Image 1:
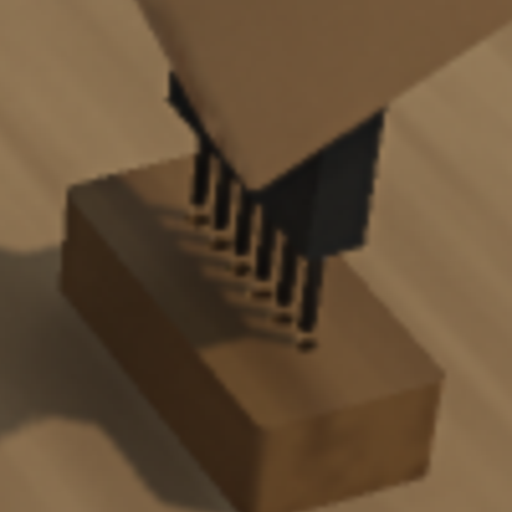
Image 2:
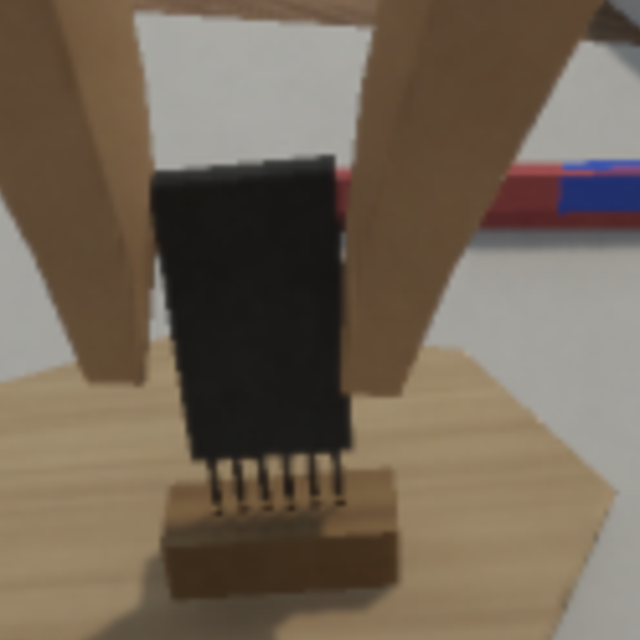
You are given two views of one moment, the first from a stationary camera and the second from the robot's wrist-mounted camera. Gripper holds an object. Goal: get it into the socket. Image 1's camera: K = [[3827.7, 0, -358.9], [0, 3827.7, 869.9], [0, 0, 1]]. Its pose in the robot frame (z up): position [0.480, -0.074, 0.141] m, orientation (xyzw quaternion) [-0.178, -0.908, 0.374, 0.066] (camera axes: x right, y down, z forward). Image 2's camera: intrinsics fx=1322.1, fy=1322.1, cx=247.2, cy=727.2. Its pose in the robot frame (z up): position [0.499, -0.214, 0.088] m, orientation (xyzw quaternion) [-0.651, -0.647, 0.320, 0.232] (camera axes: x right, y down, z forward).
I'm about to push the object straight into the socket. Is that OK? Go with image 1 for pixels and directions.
Yes. It's lined up and straight, so guide it straight in.
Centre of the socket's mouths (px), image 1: [250, 280]
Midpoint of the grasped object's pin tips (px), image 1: [251, 263]
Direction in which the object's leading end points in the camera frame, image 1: [0.01, 0.70, 0.72]
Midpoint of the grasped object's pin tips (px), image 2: [277, 498]
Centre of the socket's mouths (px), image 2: [279, 507]
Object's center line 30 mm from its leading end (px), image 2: [246, 213]
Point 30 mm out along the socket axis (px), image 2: [245, 226]
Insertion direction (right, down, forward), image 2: [0.12, 0.72, 0.69]
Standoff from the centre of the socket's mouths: 0.1 cm
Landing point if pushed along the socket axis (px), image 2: [279, 507]
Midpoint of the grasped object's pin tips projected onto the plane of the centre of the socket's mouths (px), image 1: [249, 279]

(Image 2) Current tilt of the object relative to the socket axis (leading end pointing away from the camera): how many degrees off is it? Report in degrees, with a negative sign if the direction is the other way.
0
